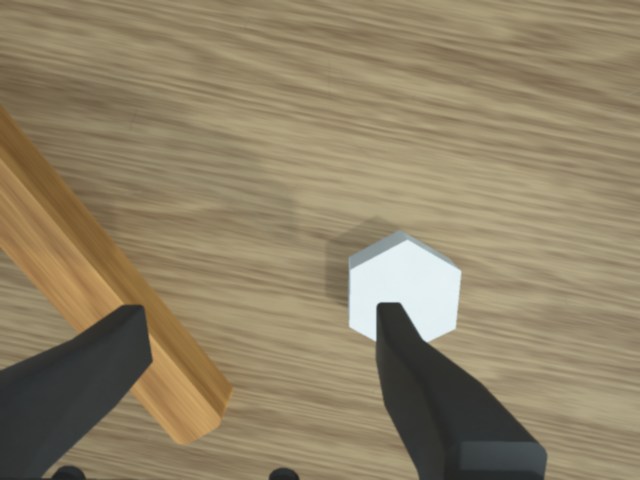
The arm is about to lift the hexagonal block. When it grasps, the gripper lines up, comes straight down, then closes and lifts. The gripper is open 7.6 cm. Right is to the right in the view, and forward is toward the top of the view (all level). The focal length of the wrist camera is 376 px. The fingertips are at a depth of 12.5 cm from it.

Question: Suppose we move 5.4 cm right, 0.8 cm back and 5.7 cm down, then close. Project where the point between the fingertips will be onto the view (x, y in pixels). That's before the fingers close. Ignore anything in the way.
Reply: [396, 292]

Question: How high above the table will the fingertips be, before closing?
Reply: 0.8 cm

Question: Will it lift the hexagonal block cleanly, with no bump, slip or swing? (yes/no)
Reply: yes

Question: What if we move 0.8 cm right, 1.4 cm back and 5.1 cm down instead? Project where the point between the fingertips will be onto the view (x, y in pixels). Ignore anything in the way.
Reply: [300, 308]

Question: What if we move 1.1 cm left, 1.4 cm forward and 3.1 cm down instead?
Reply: [246, 264]
